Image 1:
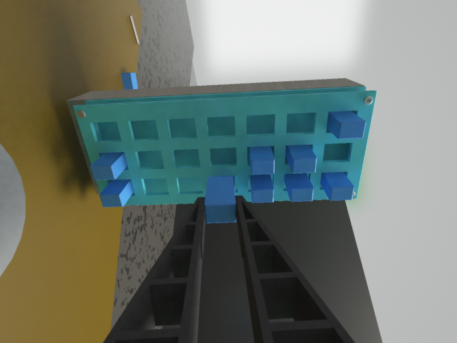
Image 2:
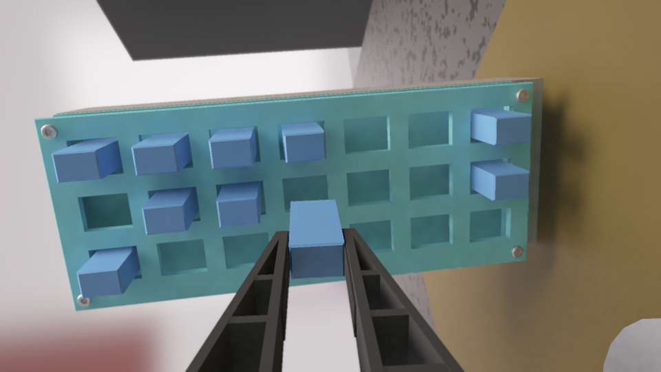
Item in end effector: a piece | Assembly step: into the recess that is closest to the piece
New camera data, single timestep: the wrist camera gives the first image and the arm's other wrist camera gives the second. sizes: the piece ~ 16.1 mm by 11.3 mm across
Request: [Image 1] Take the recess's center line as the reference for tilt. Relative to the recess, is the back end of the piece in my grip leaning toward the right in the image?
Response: Yes

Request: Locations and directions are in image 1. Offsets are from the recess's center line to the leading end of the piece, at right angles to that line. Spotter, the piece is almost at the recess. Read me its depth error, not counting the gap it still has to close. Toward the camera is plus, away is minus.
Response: -2 mm

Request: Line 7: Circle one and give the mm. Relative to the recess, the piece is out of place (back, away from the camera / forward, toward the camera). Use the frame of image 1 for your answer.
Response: Back, away from the camera, 2 mm

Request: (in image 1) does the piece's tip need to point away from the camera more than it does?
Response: no

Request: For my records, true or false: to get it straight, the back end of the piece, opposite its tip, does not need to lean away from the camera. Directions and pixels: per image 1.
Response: False

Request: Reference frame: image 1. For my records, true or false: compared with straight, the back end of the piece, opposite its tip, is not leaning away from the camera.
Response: True
